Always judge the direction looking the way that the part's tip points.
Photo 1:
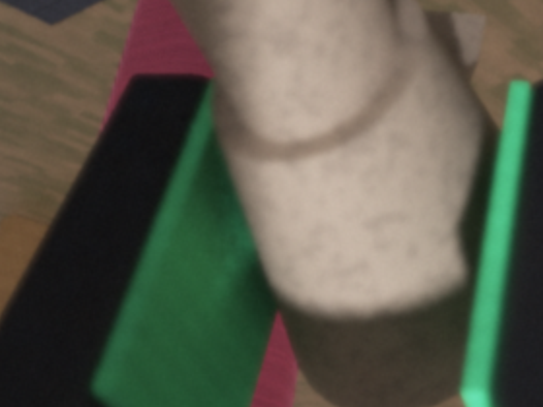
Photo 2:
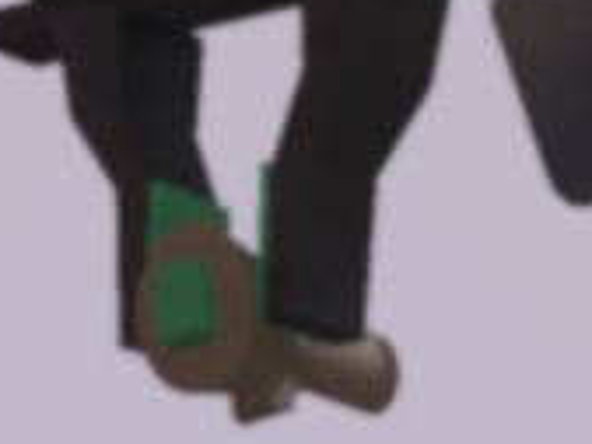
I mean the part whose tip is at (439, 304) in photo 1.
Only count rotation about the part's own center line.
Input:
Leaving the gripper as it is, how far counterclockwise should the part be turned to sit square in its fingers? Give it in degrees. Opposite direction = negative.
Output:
10
